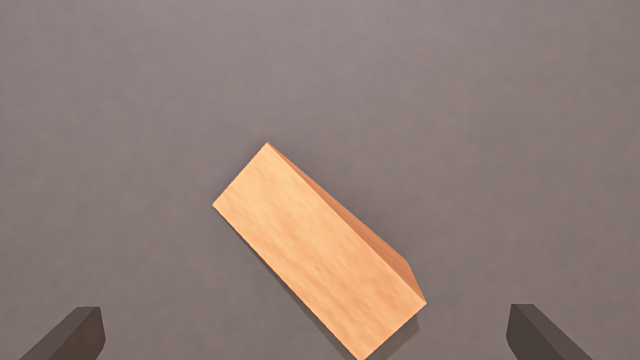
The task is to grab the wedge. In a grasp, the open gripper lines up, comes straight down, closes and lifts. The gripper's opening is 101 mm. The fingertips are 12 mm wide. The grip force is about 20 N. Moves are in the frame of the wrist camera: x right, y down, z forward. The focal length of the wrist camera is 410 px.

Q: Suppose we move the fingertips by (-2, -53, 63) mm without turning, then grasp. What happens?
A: The fingers miss it, and close on air.

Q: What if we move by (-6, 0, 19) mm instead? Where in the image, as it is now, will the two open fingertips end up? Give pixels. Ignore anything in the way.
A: (116, 300) and (458, 298)
